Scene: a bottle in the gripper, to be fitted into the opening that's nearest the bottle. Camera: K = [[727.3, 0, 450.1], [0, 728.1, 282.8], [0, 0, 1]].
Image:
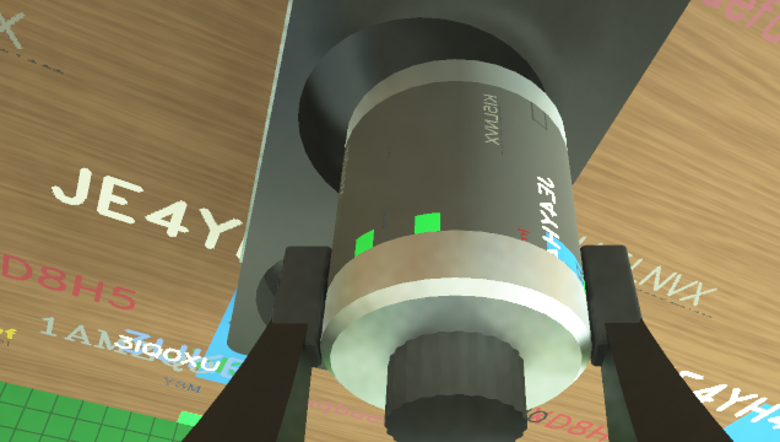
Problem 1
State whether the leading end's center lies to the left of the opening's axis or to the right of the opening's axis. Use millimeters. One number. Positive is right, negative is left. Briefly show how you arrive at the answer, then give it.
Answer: Leading end at (455, 144), opening at (425, 133)
Gap along the axis ≈ 5.3 mm
Pushed straight in, it lands at (455, 129)
Its miss has a component of 30.5 px right
Scale that way ≈ 4.22 px/mm
Offset = 30.5 / 4.22 = 7.2 mm
Answer: 7.2
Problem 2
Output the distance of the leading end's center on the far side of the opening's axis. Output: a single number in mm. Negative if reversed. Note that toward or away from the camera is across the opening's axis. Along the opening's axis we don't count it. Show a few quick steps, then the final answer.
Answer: Leading end at (455, 144), opening at (425, 133)
Gap along the axis ≈ 5.3 mm
Pushed straight in, it lands at (455, 129)
Its miss has a component of 4.6 px to the near side
Scale that way ≈ 3.39 px/mm
Offset = 4.6 / 3.39 = 1.4 mm
Answer: -1.4
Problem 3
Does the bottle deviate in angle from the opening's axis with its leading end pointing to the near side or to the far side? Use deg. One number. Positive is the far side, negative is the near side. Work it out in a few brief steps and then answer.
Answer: Leading end at (455, 144)
50 mm back along its center line: (455, 326)
If it were straight, that would be at (456, 315)
The difference has a component of 12.0 px to the far side
At about 3.2 px/mm, that's 12.0 / 3.2 = 3.8 mm
Its tail end leans asin(3.8 / 50) = 4° that way, so its leading end points to the near side
Answer: -4
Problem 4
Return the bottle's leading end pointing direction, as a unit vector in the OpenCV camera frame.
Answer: [0.00, -0.81, 0.59]
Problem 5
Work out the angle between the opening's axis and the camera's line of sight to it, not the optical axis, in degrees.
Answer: 38 degrees
